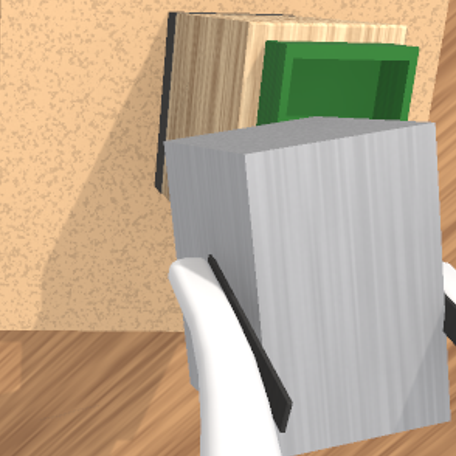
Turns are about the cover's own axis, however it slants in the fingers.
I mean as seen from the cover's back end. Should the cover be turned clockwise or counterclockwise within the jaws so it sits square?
clockwise

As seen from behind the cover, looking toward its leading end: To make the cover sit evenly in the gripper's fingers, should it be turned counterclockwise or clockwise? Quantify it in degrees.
10 degrees clockwise

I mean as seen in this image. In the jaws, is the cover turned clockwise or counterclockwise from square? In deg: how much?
10 degrees counterclockwise

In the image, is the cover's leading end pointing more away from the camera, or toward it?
away

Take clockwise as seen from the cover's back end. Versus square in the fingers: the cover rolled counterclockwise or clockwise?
counterclockwise
